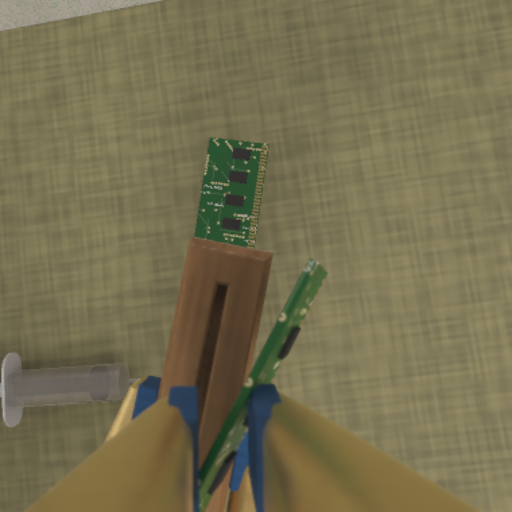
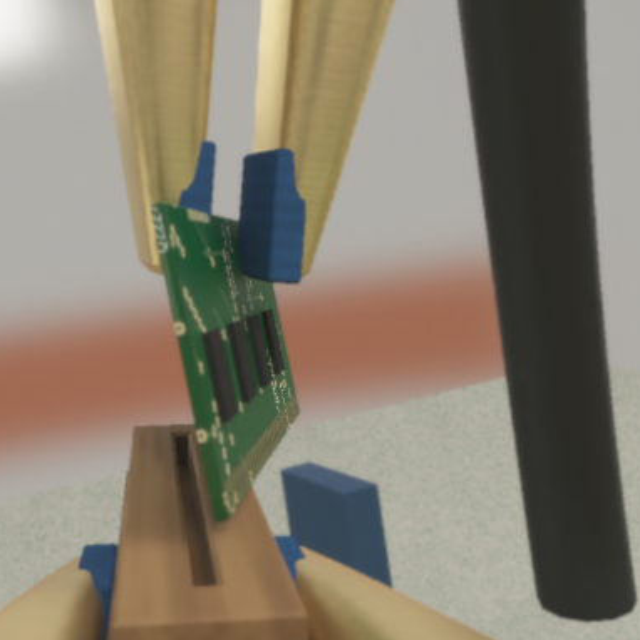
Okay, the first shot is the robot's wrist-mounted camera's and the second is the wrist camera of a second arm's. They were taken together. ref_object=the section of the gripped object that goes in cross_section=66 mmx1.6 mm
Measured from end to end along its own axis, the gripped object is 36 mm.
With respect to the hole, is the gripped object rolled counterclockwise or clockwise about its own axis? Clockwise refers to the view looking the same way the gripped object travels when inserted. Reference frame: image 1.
Clockwise
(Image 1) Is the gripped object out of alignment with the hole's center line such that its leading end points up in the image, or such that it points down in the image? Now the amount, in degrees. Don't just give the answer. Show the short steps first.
Leading end at (255, 406)
30 mm back along its center line: (229, 429)
If it were straight, that would be at (256, 449)
The difference has a component of 18.7 px up in the image
At about 5.91 px/mm, that's 18.7 / 5.91 = 3.2 mm
Its back end leans asin(3.2 / 30) = 6° that way, so its leading end points down in the image
Answer: 6° down
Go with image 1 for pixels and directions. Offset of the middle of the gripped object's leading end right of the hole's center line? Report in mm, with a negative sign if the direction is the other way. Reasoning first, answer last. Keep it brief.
Leading end at (255, 406), hole at (193, 435)
Gap along the axis ≈ 1.7 mm
Pushed straight in, it lands at (255, 404)
Its miss has a component of 62.3 px right
Scale that way ≈ 4.52 px/mm
Offset = 62.3 / 4.52 = 13.8 mm
Answer: +13.8
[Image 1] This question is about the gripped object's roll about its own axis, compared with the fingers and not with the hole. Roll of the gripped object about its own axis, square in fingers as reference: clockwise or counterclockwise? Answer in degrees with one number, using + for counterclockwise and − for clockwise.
-30
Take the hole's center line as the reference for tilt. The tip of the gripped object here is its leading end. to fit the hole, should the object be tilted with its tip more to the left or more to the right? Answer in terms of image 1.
left
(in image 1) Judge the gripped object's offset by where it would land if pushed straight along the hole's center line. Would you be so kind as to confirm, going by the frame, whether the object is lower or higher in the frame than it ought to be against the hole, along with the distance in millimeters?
Higher, 6.7 mm
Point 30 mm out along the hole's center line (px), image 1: (178, 485)
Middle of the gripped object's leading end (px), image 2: (268, 454)
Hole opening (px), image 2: (189, 486)
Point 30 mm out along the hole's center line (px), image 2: (184, 267)
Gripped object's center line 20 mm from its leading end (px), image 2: (241, 322)
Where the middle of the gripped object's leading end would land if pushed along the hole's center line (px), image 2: (268, 465)
